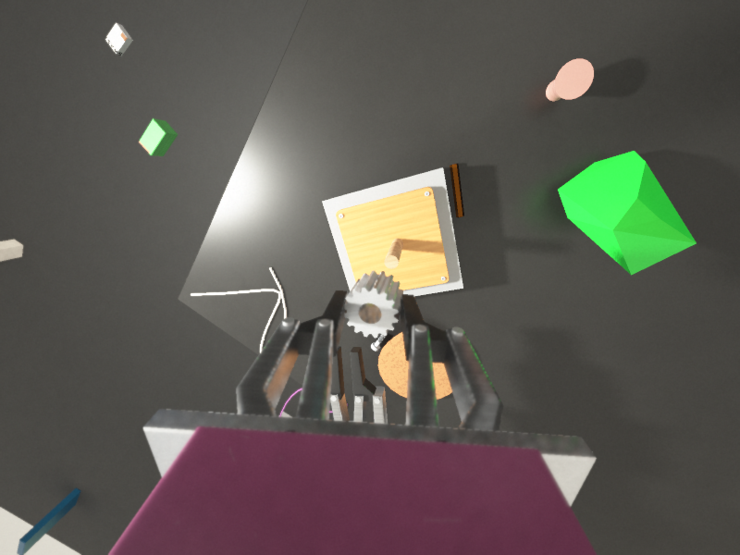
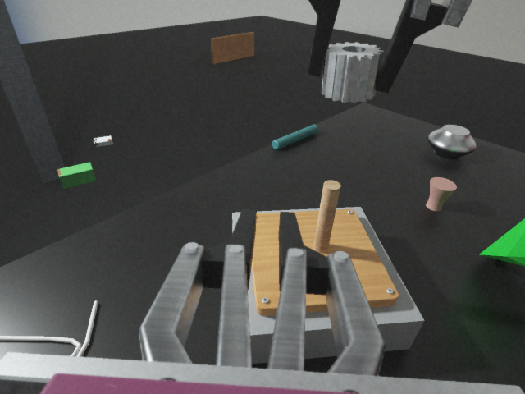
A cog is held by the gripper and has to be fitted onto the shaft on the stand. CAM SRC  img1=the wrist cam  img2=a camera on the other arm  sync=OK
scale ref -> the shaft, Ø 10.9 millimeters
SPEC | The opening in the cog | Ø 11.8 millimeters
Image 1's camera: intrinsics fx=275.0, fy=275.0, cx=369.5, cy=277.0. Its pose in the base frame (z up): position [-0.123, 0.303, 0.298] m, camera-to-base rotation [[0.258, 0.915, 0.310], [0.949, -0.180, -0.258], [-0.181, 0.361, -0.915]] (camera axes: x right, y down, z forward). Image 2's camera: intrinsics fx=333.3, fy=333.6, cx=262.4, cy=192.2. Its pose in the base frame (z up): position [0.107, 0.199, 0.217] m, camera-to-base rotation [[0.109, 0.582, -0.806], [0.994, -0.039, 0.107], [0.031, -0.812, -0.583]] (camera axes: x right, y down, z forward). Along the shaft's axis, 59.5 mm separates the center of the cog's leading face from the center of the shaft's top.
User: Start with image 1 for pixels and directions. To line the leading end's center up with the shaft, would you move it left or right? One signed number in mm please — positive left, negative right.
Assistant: -0.8

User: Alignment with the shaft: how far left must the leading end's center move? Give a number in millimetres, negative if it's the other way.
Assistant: -0.8

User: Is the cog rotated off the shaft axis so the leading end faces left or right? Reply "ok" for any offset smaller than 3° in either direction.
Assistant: ok

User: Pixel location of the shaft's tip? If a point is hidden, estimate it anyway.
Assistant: (391, 262)

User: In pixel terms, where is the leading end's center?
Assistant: (378, 293)

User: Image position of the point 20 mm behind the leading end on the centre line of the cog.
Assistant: (371, 311)

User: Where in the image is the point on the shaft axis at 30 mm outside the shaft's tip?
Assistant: (386, 276)

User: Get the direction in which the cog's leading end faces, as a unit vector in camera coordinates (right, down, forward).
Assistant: [0.22, -0.38, 0.90]

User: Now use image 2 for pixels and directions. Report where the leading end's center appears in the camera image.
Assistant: (347, 93)

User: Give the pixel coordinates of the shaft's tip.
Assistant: (332, 184)

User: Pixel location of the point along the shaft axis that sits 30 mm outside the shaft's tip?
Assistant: (339, 142)

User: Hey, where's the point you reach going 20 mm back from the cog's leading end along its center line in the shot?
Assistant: (353, 54)

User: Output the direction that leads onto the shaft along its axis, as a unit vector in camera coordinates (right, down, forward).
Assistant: [-0.03, 0.81, 0.58]

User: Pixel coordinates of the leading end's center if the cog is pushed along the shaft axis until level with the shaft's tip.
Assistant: (331, 184)

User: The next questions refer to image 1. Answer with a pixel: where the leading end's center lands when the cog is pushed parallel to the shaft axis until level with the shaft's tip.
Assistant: (390, 261)

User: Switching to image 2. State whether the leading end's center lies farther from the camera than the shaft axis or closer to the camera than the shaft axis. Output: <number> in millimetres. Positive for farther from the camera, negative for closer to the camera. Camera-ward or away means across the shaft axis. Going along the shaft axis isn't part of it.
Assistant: 0.5
